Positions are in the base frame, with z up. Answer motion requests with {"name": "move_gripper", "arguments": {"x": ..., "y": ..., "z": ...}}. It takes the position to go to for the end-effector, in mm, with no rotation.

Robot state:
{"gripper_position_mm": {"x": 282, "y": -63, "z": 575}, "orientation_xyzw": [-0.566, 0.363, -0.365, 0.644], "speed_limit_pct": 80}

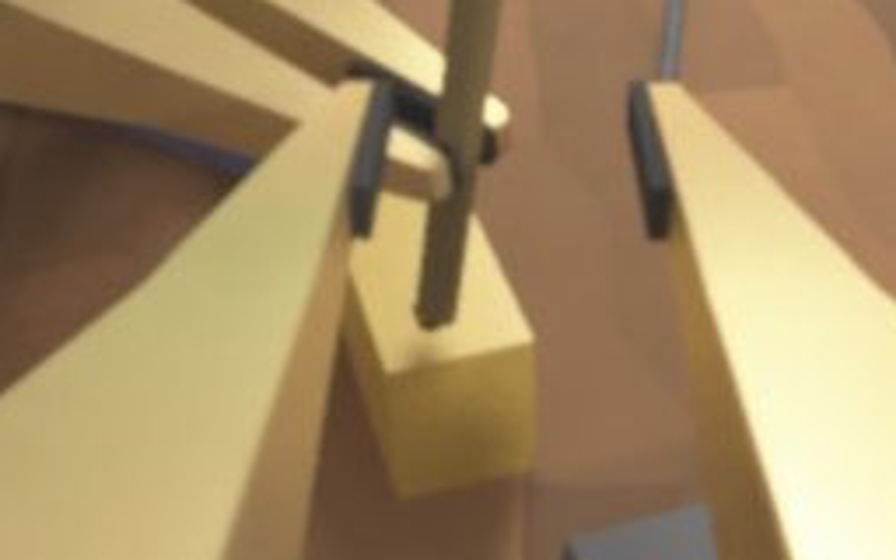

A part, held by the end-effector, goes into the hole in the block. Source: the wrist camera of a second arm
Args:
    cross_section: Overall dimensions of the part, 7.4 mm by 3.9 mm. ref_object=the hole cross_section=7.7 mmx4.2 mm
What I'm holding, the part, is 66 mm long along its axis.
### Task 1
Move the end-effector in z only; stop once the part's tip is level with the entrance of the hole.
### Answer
{"name": "move_gripper", "arguments": {"x": 282, "y": -63, "z": 571}}
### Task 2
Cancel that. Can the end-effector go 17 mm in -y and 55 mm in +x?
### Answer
{"name": "move_gripper", "arguments": {"x": 337, "y": -80, "z": 575}}
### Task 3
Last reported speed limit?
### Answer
80%
